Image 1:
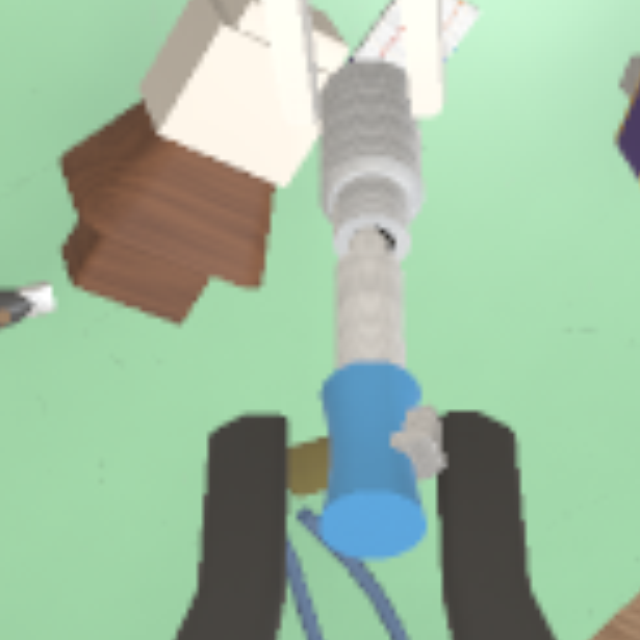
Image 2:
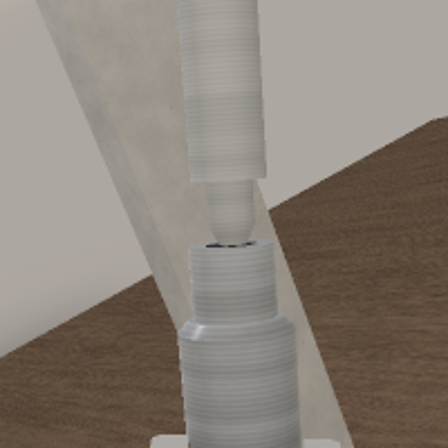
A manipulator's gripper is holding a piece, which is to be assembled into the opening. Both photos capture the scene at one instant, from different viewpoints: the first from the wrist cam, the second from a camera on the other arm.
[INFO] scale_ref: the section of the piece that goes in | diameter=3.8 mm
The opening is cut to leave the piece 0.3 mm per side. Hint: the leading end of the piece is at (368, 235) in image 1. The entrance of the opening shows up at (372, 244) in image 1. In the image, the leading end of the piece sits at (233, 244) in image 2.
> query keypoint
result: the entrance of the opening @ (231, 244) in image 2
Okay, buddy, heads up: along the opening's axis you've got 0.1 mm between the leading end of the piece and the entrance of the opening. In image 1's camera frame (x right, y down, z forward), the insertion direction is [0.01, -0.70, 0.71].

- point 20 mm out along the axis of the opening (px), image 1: (374, 396)
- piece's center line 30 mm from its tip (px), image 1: (371, 474)
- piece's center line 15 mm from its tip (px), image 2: (219, 43)
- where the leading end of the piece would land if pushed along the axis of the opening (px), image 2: (233, 245)
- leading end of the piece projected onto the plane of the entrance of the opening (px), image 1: (368, 234)
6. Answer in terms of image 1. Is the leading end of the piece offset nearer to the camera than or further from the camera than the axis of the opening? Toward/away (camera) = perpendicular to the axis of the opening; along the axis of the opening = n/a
nearer
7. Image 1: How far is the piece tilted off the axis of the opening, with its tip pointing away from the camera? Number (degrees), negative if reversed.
0
